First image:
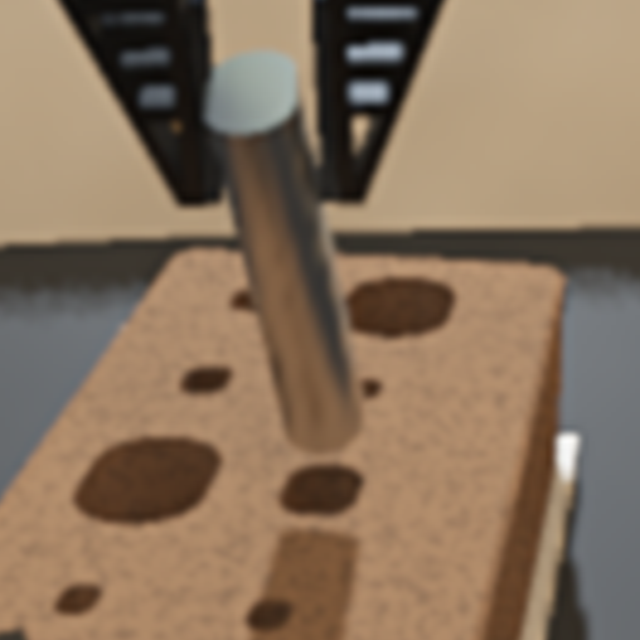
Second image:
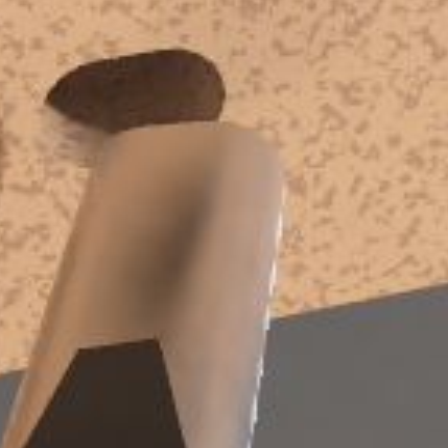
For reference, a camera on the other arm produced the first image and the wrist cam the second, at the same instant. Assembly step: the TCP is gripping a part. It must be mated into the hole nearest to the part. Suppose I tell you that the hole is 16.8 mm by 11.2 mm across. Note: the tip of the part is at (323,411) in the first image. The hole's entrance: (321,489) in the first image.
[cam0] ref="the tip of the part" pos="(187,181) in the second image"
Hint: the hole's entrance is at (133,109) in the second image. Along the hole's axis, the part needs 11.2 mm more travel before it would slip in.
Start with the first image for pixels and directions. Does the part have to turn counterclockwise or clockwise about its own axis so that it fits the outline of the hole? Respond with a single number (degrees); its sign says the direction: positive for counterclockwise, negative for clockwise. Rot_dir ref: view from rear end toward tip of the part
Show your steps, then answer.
Across its tip, its midline runs from (285,414) to (362,407)
Matched to the hole, that would run from (285,410) to (362,411)
So it's rolled about 8° counterclockwise
So: -8

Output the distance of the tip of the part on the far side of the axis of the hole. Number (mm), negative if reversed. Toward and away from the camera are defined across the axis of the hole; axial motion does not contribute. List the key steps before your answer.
The first image: tip at (323,411), hole at (321,489)
The second image: tip at (187,181), hole at (133,109)
Let g be the gap along the axis, d the offset away from the first image's camera, and s the offset to the right in the first image
s ≈ 0.6 mm
In the first image it looks 10.8 mm out along the axis: 0.89 g + 0.46 d = 10.8
In the second image it looks 1.8 mm across the axis (right is positive): 1.0 d - 0.08 s = 1.8
Solving: g = 11.2 mm, d = 1.8 mm
So: 1.8

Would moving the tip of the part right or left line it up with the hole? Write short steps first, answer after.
Tip at (323,411), hole at (321,489)
Gap along the axis ≈ 11.2 mm
Pushed straight in, it lands at (325,483)
Its miss has a component of 4.6 px right
Scale that way ≈ 7.14 px/mm
Offset = 4.6 / 7.14 = 0.6 mm
So: left

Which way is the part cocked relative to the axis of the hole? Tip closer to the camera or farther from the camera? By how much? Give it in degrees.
21° farther

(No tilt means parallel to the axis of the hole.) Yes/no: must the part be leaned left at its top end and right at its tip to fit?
no

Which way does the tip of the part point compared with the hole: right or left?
Right

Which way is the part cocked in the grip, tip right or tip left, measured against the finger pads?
right
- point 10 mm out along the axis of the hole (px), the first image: (319,424)
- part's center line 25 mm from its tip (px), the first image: (293,277)
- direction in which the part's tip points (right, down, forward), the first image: [0.20, 0.59, 0.78]
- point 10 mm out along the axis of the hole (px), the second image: (160,174)
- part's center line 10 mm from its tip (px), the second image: (170,251)
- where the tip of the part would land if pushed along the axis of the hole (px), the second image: (155,107)

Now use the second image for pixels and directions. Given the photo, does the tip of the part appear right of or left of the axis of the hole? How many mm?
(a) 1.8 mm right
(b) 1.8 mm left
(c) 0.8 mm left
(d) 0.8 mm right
a
